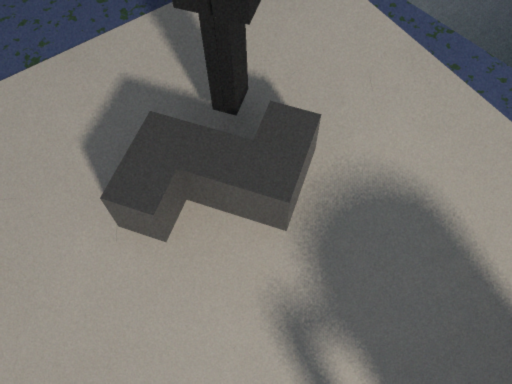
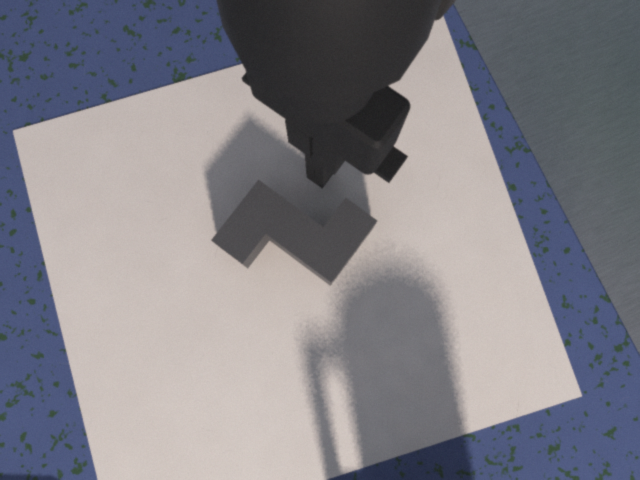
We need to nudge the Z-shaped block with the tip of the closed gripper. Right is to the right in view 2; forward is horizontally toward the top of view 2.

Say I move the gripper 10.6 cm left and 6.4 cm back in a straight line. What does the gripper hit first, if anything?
The Z-shaped block
